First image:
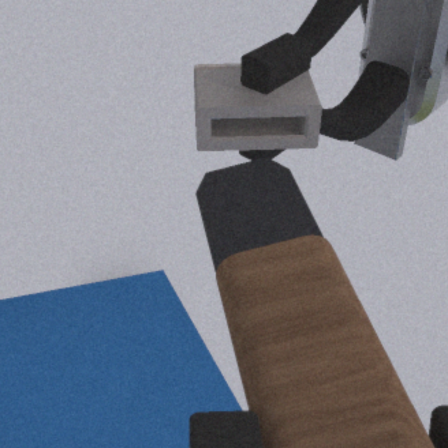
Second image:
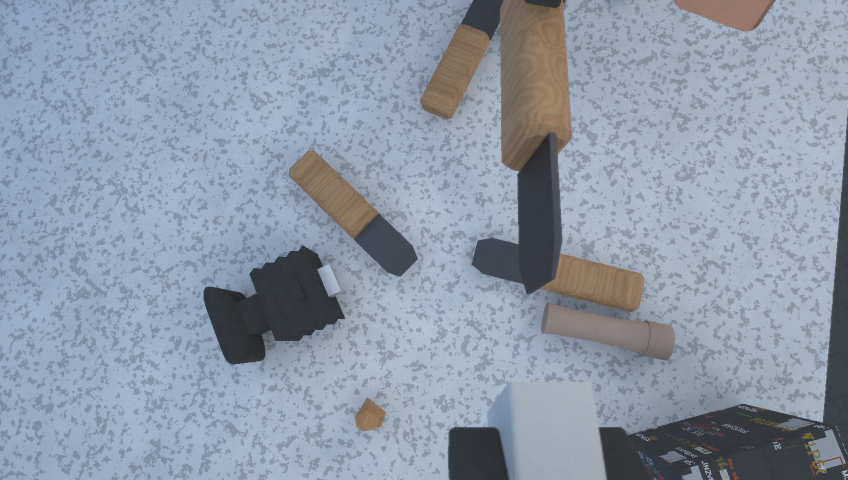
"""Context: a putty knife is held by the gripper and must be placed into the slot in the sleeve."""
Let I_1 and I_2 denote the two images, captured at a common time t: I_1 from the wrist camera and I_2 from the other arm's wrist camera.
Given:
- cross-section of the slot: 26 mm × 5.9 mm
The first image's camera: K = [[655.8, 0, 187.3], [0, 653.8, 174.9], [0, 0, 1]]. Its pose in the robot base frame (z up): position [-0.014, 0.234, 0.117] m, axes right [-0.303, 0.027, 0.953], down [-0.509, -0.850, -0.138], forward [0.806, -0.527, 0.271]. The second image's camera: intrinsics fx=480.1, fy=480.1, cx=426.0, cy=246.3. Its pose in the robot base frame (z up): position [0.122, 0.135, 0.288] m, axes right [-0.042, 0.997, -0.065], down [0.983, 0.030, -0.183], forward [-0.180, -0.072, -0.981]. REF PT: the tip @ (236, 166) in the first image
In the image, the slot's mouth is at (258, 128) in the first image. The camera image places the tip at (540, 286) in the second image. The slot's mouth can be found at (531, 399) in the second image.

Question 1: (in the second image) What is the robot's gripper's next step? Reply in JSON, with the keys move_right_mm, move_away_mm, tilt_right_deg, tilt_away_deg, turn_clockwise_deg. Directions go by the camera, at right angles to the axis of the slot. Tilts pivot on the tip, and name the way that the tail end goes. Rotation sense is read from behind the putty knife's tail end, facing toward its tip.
{"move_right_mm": -4.5, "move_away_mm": -9.5, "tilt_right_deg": -4, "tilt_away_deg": 6, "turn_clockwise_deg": 11}

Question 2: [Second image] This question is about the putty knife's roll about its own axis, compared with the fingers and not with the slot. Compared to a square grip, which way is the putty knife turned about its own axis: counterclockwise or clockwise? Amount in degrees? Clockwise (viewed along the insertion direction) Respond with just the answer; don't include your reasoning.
11° counterclockwise
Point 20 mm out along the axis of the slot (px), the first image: (266, 169)
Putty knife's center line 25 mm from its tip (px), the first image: (260, 229)
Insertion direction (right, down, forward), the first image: [-0.02, -0.58, 0.82]
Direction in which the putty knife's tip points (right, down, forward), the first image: [-0.13, -0.53, 0.84]
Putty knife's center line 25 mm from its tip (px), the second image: (536, 194)
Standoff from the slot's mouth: 27.8 mm
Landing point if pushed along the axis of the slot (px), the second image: (554, 406)
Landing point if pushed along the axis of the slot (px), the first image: (228, 108)

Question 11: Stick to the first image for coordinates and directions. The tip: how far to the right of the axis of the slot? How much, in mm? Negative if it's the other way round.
-7.0

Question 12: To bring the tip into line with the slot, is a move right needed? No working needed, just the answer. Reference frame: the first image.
Yes
